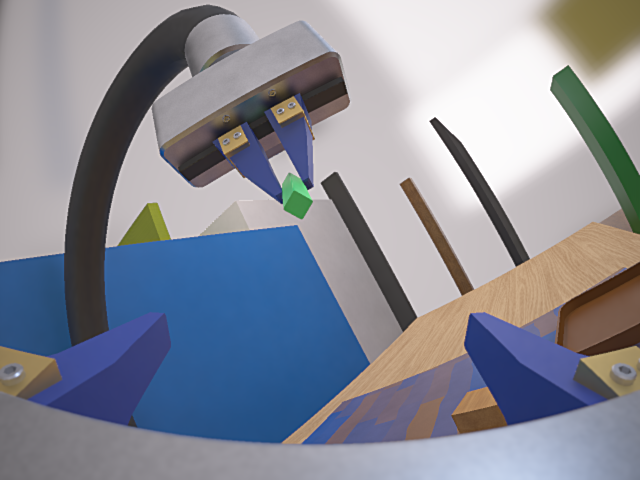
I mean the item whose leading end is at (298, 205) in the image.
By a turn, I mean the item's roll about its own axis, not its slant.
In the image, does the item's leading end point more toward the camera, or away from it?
Toward
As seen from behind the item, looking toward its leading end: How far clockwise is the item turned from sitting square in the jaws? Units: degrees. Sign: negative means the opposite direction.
32
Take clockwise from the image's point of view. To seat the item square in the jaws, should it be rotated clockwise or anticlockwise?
Clockwise
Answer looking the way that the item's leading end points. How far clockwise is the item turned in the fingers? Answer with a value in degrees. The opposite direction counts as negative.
32
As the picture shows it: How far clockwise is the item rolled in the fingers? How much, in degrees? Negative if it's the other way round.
-32
